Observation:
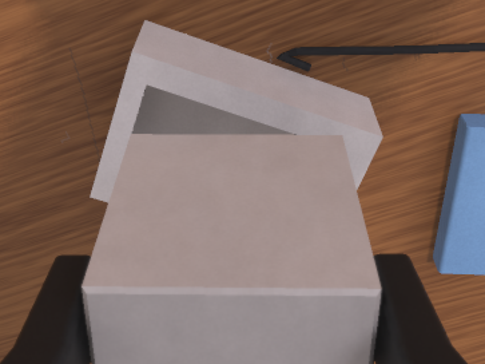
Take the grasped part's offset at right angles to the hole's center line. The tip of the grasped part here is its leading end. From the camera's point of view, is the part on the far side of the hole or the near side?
The near side

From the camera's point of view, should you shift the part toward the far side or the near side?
The far side

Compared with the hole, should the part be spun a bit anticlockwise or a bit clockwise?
clockwise

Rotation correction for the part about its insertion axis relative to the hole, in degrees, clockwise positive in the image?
+19.5

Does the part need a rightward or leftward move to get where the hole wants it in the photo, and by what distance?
Leftward, 2 mm

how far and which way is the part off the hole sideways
2 mm right

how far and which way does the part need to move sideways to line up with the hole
2 mm left
